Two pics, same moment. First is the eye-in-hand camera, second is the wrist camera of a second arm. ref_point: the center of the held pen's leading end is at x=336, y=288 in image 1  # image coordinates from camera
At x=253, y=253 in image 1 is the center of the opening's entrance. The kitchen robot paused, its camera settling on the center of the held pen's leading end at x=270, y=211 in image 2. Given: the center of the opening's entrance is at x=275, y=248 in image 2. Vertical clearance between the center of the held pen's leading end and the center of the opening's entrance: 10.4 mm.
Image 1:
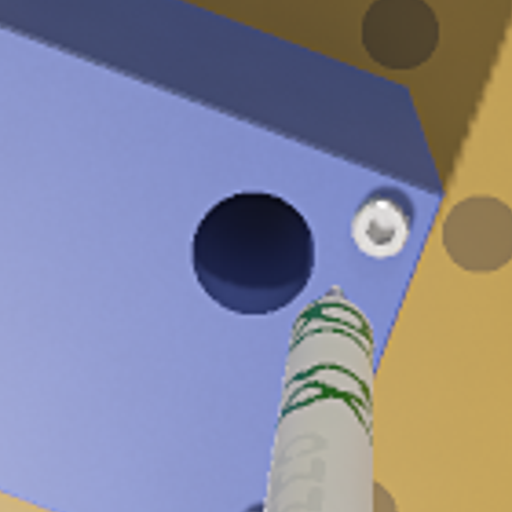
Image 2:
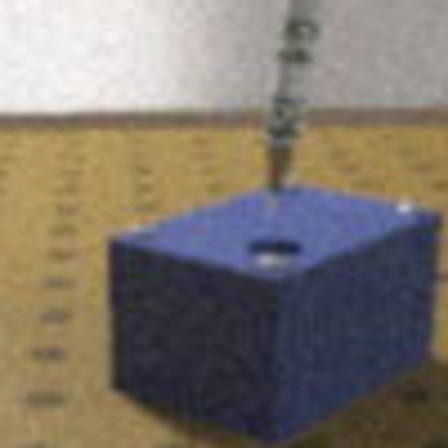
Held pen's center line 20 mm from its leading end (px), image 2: x=285, y=117

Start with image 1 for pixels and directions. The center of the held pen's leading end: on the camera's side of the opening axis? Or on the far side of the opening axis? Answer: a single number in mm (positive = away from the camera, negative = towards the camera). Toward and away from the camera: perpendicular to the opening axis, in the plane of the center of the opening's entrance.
0.0
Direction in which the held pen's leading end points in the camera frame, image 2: [-0.13, 0.95, 0.30]

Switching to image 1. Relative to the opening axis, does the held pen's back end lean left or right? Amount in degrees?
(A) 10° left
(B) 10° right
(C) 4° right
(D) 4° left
D
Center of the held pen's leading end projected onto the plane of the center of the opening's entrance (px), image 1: x=330, y=246
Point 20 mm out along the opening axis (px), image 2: x=277, y=158
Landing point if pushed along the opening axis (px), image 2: x=268, y=258
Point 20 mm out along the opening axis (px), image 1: x=255, y=339

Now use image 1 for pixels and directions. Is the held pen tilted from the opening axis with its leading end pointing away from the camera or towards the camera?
Away
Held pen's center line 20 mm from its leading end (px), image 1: x=330, y=360
